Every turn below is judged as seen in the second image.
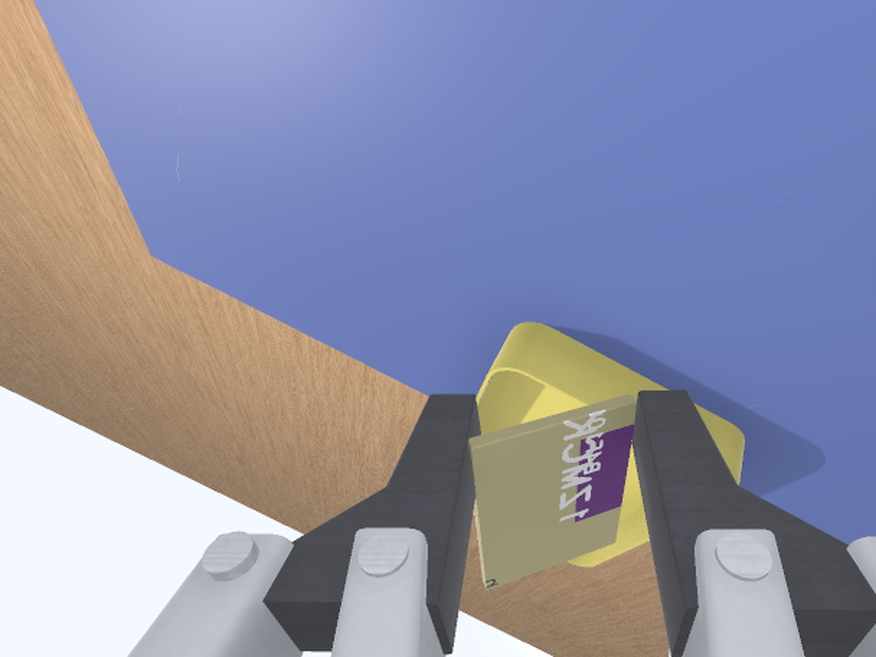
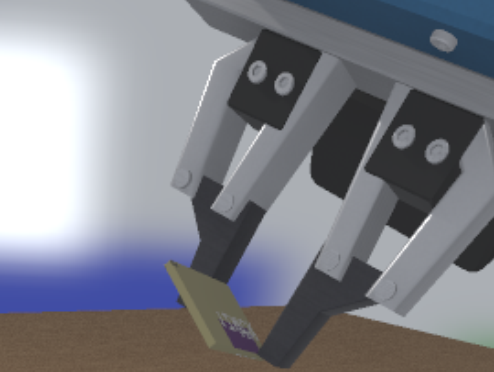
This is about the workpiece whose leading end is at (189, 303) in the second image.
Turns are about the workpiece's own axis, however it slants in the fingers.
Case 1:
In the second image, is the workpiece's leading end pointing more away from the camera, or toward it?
toward

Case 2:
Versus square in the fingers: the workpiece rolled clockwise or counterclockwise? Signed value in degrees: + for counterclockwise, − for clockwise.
-25

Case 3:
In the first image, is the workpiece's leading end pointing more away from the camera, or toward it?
away
